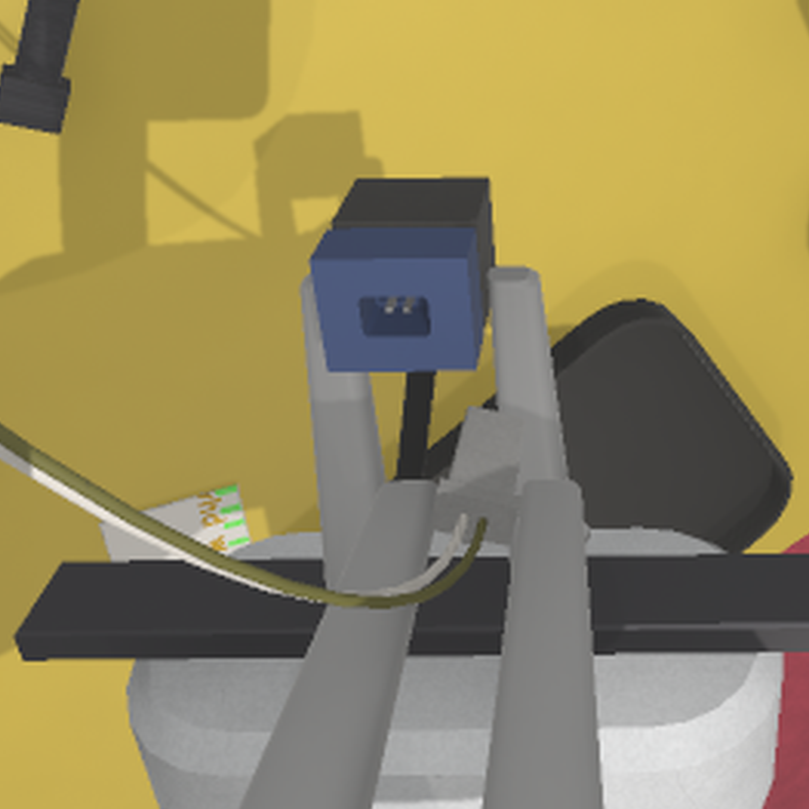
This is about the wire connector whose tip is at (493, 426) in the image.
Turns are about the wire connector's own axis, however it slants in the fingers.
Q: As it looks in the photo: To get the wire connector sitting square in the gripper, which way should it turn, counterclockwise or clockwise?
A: counterclockwise

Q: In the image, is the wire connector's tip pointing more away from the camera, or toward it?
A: away

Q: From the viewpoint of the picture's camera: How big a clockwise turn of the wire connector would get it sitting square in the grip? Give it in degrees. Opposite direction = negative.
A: -16

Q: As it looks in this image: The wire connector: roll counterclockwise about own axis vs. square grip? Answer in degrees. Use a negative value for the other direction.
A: -16
